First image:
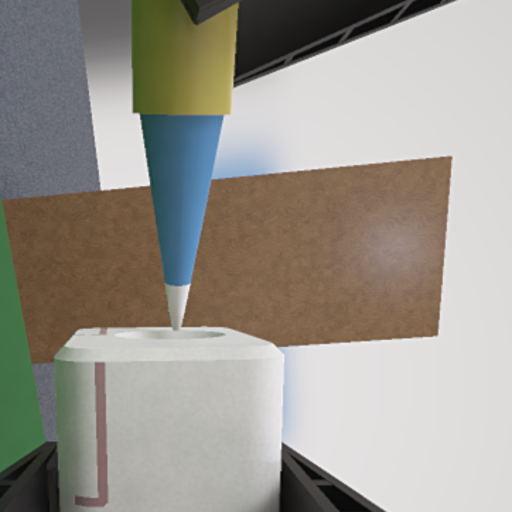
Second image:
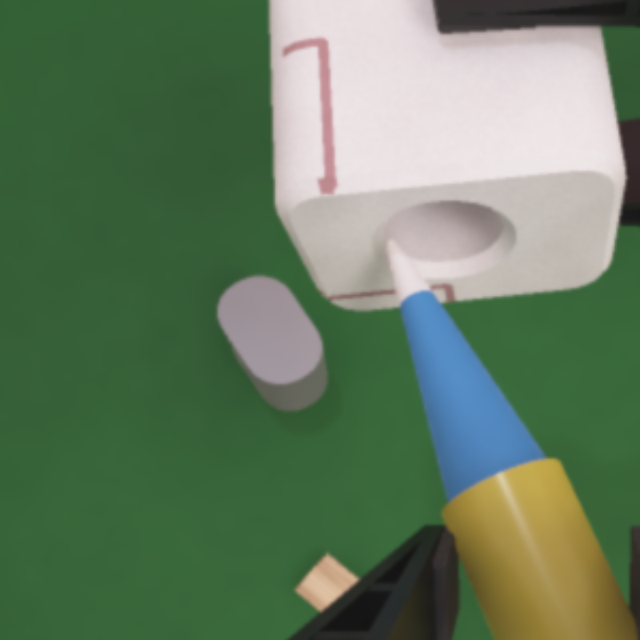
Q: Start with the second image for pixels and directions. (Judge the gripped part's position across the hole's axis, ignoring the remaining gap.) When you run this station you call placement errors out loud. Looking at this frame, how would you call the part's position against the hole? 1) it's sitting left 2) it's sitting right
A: 1
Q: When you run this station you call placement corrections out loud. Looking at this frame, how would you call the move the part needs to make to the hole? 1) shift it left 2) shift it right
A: 2
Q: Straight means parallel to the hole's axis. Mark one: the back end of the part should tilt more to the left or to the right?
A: left
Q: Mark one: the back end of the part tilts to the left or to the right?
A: right
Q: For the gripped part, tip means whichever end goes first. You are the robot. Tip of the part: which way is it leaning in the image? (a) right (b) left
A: b
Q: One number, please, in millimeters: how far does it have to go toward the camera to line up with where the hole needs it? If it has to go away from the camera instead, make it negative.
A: -1.4 mm
